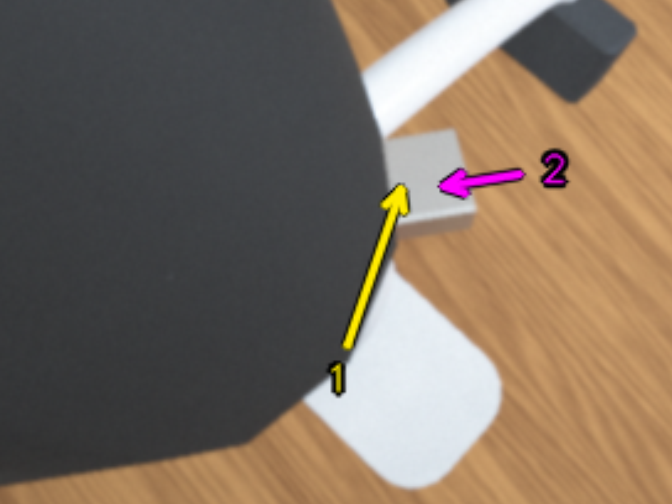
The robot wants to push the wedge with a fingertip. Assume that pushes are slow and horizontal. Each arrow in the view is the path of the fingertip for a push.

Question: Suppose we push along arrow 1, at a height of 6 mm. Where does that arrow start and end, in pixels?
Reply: From [347, 345] to [401, 189]

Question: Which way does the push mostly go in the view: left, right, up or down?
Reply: up

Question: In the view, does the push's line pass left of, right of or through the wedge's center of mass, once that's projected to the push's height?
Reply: Left of it

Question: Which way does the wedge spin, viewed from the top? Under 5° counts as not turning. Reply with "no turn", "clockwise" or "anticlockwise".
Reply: clockwise
